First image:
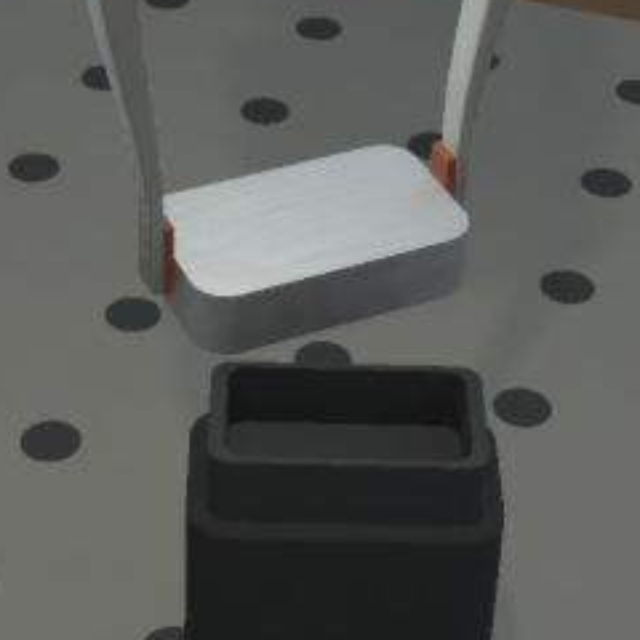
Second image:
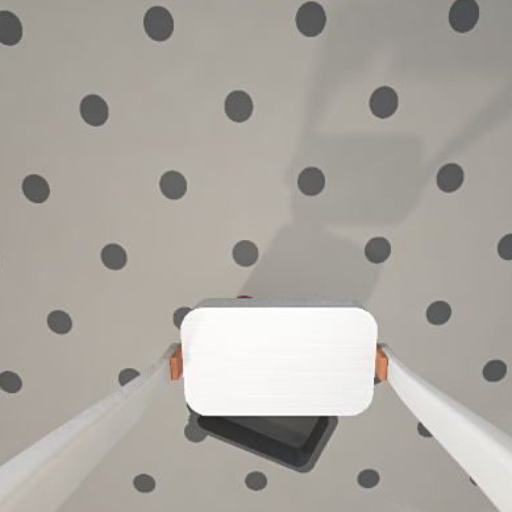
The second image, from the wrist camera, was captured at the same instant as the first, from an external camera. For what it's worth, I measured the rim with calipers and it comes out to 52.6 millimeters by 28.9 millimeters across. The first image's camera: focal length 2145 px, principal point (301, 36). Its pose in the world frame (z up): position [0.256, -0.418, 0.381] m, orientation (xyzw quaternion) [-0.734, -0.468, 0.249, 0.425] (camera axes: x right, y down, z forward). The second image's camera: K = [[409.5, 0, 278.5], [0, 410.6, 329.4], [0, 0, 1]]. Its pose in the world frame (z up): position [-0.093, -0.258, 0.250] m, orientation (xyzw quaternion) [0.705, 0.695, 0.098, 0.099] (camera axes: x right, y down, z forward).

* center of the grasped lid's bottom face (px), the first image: (306, 274)
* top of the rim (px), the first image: (347, 412)
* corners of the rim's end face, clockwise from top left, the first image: (211, 360), (480, 366), (491, 468), (206, 461)
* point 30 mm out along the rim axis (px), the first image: (354, 287)
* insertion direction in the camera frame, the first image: [-0.03, 0.86, 0.52]
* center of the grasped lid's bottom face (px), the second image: (279, 348)
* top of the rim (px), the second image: (263, 421)
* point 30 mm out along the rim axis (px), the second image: (259, 468)
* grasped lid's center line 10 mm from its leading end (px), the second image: (279, 359)
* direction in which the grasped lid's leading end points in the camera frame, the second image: [0.00, -0.28, 0.96]
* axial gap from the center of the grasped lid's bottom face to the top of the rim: 9 mm
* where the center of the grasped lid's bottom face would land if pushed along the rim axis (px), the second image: (279, 341)
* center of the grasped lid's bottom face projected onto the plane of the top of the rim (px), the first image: (304, 308)

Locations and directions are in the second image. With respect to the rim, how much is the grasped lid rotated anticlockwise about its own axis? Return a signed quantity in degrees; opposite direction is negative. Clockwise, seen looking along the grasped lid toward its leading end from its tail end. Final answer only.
25

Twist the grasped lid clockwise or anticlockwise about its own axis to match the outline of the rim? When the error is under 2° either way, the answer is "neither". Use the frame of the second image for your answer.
clockwise

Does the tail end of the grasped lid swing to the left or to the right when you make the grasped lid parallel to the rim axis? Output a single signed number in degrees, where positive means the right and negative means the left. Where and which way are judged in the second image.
0

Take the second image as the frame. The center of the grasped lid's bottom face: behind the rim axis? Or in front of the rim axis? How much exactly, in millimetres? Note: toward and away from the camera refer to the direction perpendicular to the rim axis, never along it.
in front, 32 mm

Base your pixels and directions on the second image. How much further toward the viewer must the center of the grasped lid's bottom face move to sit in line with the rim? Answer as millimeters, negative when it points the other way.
-32

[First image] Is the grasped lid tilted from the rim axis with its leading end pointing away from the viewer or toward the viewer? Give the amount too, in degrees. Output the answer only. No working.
0°
